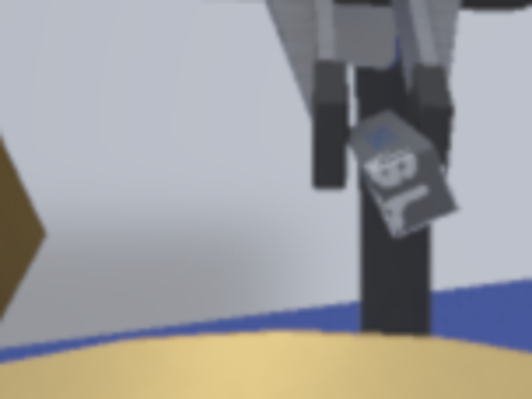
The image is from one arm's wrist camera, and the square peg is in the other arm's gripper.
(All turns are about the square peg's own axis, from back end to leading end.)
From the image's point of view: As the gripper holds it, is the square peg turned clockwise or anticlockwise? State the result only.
anticlockwise
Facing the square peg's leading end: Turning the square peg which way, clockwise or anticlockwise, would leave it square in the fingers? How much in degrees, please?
clockwise, 24°
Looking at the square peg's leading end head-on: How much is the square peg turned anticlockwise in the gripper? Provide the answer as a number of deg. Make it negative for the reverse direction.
+24
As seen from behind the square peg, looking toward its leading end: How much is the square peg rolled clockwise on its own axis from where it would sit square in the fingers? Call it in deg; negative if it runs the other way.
+24
